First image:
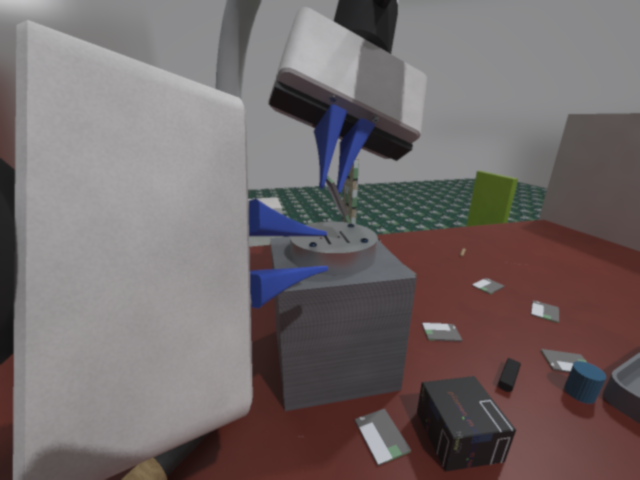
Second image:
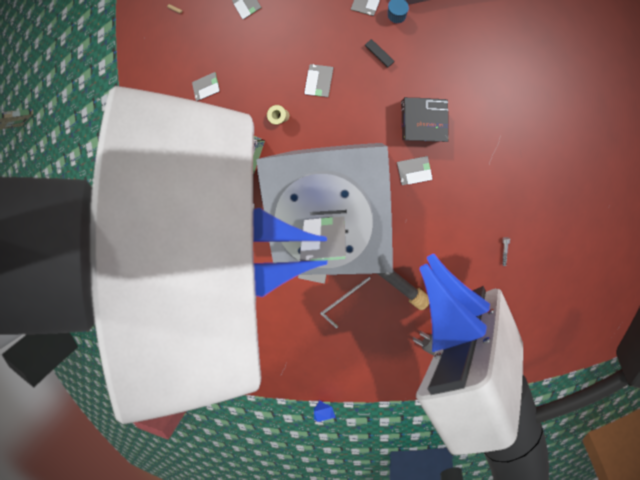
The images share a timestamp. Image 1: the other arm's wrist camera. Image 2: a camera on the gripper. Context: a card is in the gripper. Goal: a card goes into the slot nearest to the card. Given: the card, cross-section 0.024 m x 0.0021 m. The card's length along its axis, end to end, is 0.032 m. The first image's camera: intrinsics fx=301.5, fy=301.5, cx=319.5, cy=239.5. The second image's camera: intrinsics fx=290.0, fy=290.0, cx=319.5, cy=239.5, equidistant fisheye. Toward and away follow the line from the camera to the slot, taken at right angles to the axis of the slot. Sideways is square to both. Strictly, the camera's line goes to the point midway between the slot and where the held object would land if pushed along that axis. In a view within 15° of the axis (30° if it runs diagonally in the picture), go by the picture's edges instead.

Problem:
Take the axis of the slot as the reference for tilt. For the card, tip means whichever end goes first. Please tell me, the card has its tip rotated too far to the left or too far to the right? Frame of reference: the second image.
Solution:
Too far to the left.
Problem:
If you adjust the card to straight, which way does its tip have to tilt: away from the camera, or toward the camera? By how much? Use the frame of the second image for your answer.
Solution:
Away from the camera, 18 degrees
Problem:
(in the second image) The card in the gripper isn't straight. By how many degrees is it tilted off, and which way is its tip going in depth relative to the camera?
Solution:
18°, tip toward the camera
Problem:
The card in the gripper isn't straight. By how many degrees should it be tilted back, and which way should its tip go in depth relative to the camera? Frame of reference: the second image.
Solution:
18°, tip away from the camera
